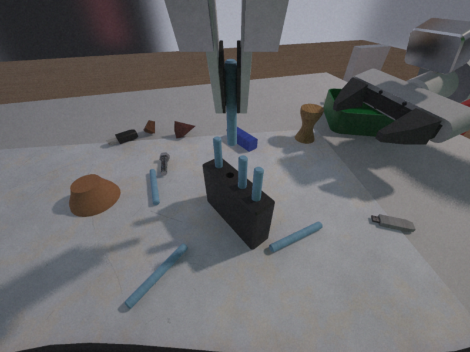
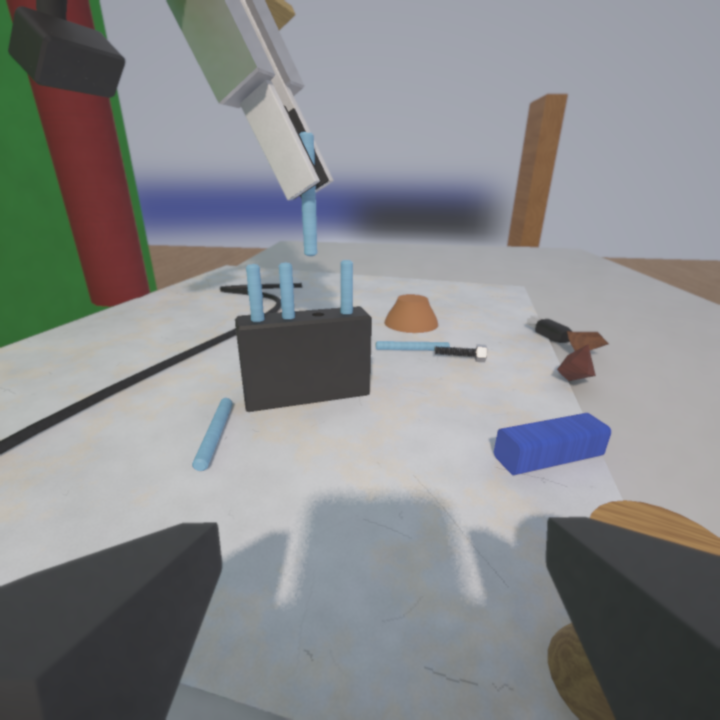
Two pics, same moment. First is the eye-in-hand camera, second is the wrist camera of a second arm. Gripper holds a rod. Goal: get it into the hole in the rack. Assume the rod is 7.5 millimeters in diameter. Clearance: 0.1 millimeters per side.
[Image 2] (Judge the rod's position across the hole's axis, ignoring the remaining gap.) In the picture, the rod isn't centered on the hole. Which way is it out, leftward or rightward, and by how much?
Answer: Leftward, 3.2 mm
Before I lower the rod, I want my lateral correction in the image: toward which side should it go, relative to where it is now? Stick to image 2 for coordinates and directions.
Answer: The right.
